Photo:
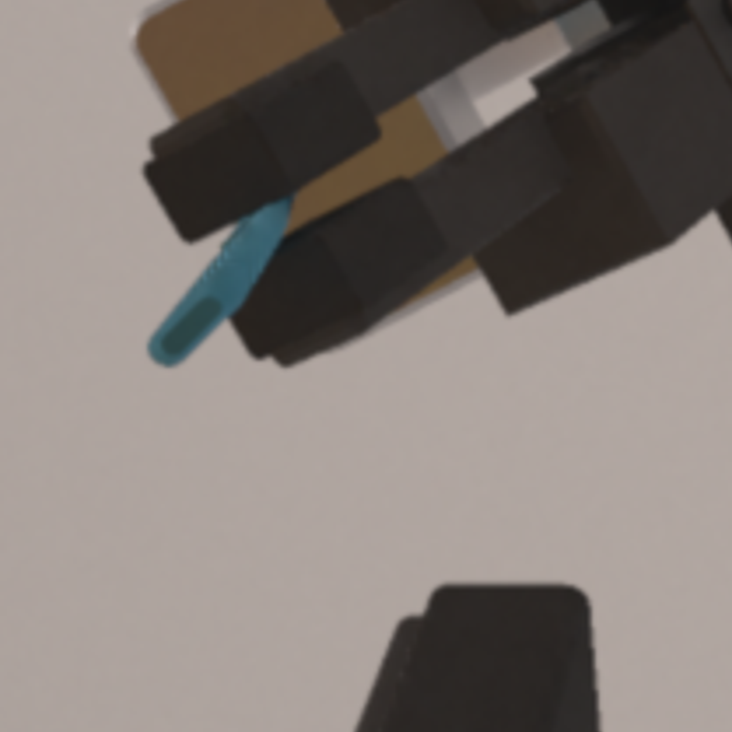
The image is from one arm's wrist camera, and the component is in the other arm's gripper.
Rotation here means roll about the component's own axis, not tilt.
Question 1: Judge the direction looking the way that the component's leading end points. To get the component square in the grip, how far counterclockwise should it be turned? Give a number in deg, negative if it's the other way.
+16.5

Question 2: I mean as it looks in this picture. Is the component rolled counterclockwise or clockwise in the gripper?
Counterclockwise

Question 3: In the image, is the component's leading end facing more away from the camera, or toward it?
Toward

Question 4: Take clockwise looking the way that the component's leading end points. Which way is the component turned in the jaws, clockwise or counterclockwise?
Clockwise
